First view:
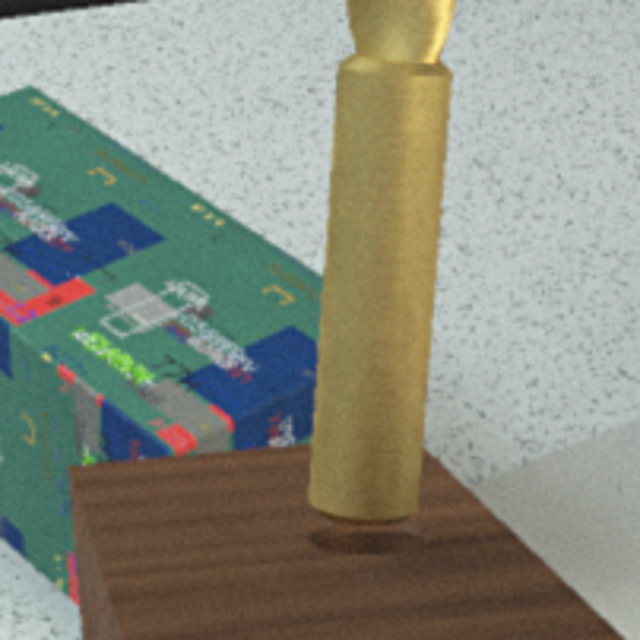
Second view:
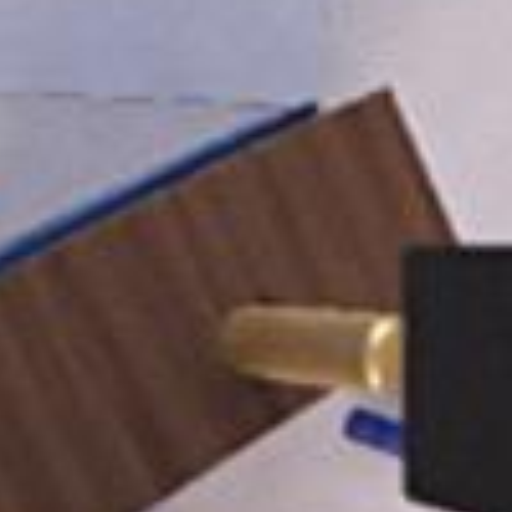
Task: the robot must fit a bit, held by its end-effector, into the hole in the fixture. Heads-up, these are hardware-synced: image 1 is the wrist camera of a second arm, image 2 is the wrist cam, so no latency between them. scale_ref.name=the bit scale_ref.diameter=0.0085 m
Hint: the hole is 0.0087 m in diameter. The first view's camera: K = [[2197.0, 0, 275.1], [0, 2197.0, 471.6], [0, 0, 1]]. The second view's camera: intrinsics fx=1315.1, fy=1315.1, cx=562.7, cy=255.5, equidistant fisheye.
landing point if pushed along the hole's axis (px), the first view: (364, 551)
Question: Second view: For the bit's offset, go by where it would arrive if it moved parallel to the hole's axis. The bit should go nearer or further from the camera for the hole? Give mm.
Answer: Further, 4 mm.
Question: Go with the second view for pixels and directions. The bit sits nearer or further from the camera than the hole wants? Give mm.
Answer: Nearer, 4 mm.
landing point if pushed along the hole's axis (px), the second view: (236, 340)
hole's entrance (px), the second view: (266, 335)
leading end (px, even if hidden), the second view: (247, 339)
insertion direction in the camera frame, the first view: [0.06, 0.97, 0.24]
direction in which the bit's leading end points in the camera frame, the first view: [-0.06, 0.96, 0.27]
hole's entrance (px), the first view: (371, 536)
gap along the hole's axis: 3 mm
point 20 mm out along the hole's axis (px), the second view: (346, 324)
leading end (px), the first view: (362, 513)
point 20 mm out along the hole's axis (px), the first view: (359, 288)
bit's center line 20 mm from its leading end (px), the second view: (329, 348)
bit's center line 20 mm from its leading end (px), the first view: (381, 258)
